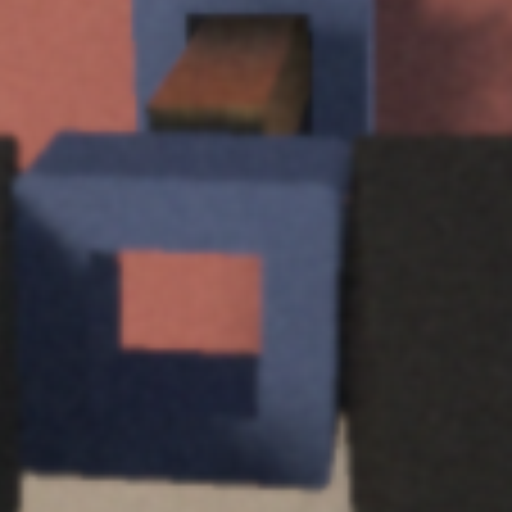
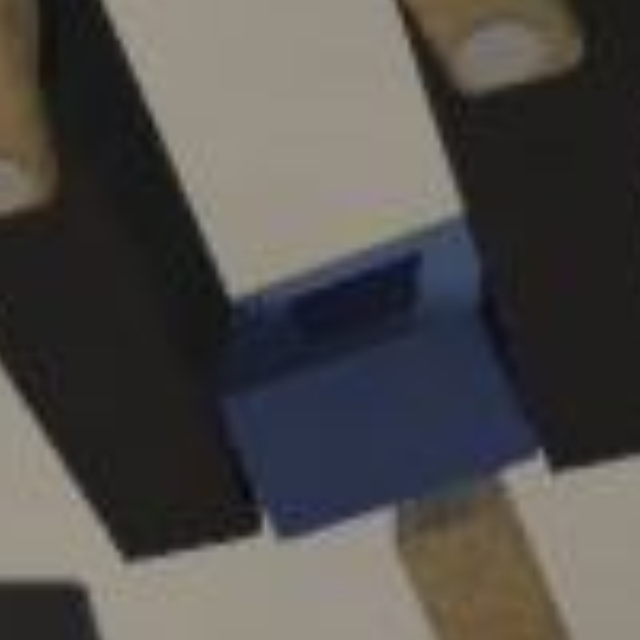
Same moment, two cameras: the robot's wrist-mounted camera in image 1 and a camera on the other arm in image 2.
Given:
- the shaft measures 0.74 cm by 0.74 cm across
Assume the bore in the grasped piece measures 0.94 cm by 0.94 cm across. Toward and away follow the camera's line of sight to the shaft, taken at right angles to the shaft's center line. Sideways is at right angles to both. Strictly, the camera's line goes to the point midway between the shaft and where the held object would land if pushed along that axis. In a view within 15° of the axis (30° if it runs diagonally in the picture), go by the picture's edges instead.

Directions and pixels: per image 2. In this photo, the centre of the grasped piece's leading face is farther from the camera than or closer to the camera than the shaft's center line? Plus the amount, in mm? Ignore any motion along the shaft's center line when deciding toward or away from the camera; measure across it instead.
5.1 mm closer
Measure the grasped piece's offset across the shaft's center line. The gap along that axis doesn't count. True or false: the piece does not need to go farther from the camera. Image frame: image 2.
False
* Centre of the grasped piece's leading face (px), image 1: [198, 275]
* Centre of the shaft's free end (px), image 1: [206, 163]
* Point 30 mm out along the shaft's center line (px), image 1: [132, 314]
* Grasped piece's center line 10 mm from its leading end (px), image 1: [176, 329]
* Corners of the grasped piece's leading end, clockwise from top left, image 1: [51, 128], [349, 137], [342, 419], [57, 406]
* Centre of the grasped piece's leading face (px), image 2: [411, 445]
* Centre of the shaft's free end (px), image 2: [445, 503]
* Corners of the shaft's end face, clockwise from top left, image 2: [394, 498], [497, 462], [499, 508], [393, 545]
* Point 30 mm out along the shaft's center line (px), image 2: [279, 116]
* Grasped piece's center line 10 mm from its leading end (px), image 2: [355, 315]
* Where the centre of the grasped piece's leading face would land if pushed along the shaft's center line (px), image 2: [449, 535]
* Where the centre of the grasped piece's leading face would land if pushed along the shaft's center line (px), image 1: [212, 242]
